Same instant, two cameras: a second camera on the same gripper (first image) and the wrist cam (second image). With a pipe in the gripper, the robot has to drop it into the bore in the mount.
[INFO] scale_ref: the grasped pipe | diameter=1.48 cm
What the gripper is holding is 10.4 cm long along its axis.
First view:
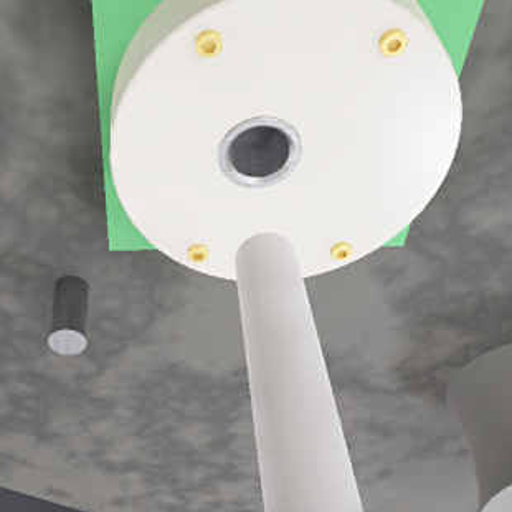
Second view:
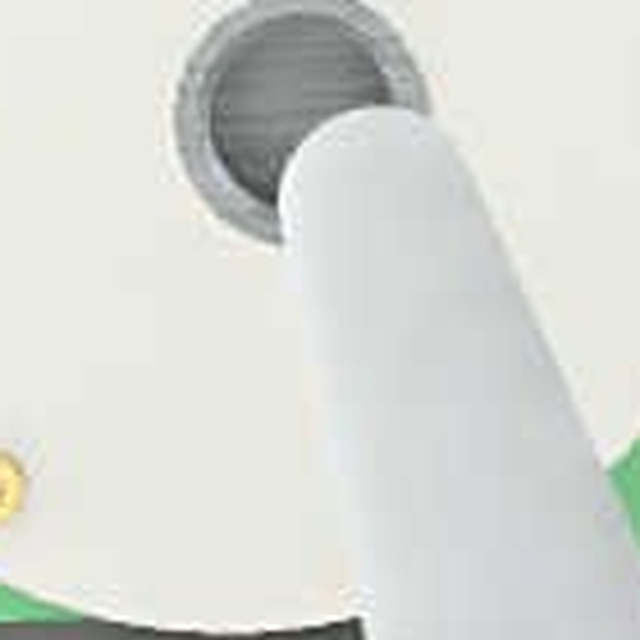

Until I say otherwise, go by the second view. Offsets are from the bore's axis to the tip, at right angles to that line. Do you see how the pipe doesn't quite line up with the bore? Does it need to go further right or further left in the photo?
It needs to go further left.
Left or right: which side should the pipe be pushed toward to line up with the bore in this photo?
left
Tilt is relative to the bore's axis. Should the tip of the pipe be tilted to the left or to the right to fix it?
The tip should be tilted to the right.
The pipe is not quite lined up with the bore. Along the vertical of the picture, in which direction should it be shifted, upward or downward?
Upward
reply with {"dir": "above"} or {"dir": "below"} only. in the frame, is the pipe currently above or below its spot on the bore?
{"dir": "below"}
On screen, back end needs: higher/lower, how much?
Higher, 13°
